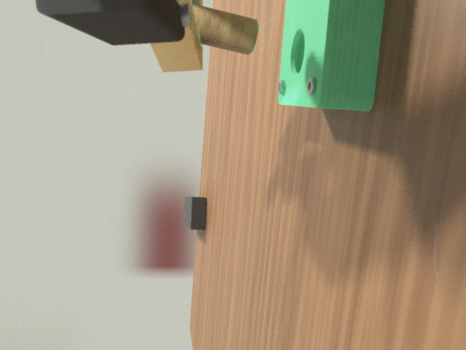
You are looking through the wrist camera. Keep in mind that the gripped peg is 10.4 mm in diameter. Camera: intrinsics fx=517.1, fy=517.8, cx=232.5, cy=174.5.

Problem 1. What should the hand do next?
Swing the gripped peg's rear end 8° down in the image, pivoting on its tip. Shift the gripped peg 3.2 mm down in the image and 1.3 mm towards the camera. Then guide it straight in.
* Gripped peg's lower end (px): (254, 37)
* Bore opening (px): (297, 53)
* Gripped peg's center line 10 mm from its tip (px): (221, 29)
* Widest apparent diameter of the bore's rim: 41 px
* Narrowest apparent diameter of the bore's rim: 11 px
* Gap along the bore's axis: 13.1 mm
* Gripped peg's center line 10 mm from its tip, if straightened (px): (220, 34)
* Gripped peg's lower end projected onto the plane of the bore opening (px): (297, 41)
